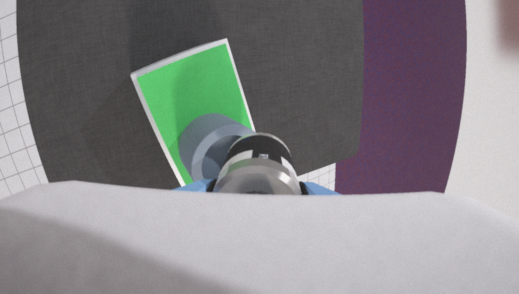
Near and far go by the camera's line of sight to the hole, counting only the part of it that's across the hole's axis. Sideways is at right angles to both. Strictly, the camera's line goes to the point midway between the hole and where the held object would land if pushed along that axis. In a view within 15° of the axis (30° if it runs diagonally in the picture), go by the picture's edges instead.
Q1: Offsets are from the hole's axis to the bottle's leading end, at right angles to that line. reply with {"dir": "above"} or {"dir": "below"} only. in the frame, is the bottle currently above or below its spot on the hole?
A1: {"dir": "above"}
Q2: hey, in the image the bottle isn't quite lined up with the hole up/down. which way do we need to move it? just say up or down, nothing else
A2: down
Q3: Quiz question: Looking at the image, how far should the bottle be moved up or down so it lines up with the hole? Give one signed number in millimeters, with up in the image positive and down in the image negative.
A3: -11.4 mm
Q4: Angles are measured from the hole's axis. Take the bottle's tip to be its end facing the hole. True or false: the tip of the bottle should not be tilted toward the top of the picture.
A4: True
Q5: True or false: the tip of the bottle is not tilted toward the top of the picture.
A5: False
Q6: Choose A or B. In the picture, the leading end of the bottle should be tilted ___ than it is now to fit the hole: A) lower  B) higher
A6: A
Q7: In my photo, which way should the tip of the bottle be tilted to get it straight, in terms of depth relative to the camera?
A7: Toward the camera
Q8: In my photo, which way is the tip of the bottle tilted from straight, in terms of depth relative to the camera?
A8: Away from the camera
